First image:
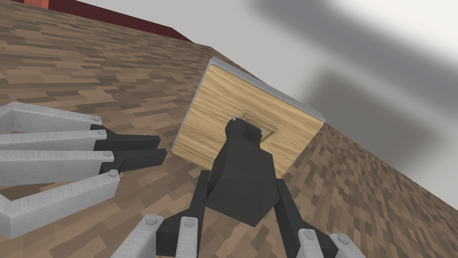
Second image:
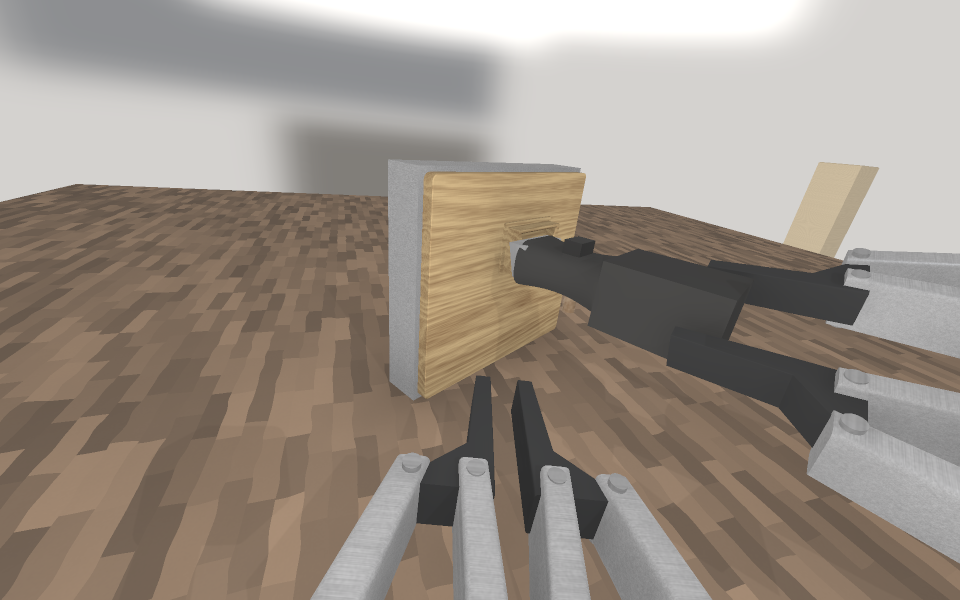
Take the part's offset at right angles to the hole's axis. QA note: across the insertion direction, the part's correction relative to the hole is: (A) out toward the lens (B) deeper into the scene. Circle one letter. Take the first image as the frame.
B
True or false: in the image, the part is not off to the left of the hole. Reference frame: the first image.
False
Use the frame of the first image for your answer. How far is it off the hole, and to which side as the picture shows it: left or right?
11.0 mm to the left
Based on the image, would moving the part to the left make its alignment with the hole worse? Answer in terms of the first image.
Yes
